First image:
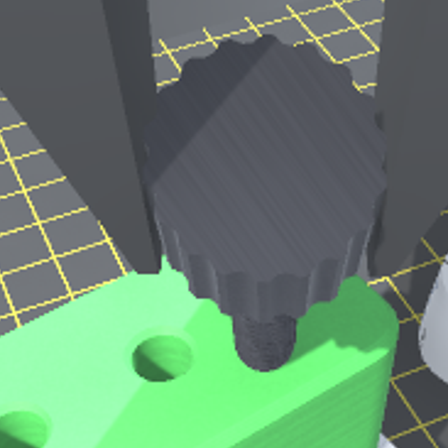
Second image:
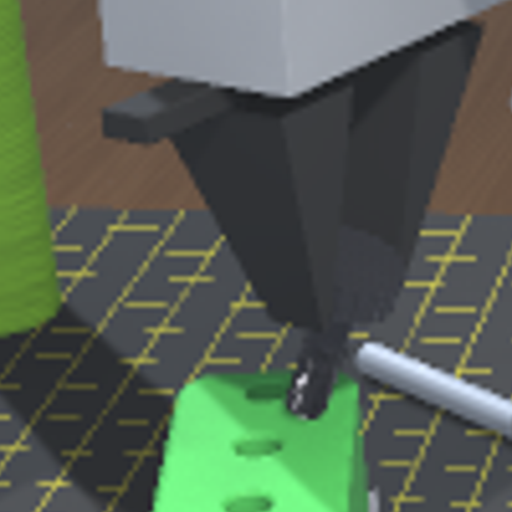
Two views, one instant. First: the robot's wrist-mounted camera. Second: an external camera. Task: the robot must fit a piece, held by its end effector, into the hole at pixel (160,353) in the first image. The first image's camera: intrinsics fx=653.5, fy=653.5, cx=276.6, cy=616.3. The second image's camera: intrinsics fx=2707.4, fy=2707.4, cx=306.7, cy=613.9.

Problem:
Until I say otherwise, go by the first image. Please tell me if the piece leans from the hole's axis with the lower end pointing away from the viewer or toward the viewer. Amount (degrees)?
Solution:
Away, 23.2°
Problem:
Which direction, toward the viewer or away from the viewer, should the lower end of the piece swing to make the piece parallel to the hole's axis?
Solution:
Toward
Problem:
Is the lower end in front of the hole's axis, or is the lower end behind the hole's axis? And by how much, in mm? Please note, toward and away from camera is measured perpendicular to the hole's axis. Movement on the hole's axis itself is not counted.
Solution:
In front, 2.8 mm
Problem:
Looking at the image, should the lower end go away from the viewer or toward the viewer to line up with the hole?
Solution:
Away
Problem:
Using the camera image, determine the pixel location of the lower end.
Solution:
(264, 342)
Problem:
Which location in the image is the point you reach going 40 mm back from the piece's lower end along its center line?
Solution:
(265, 172)
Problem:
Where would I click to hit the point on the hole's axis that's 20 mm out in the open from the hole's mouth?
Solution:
(132, 240)
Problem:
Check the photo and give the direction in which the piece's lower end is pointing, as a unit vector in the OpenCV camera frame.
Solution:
[-0.02, 0.01, 1.00]
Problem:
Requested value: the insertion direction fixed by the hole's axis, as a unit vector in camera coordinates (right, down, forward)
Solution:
[0.03, 0.40, 0.92]
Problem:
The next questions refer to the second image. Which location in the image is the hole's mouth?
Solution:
(257, 444)
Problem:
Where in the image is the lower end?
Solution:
(305, 406)
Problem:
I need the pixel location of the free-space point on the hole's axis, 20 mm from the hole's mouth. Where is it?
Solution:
(248, 363)
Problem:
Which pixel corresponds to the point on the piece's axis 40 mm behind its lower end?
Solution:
(351, 266)
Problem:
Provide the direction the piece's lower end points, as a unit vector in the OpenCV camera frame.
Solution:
[-0.25, 0.70, 0.67]
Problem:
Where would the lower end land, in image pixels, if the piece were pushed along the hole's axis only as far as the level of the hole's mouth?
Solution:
(306, 413)
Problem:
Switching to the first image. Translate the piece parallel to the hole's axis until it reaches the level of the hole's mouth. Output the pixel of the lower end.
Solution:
(265, 352)
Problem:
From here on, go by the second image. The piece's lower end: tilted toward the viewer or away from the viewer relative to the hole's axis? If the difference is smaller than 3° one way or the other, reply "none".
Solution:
Away
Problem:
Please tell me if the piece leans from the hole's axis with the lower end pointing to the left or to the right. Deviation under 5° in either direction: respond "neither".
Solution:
Left
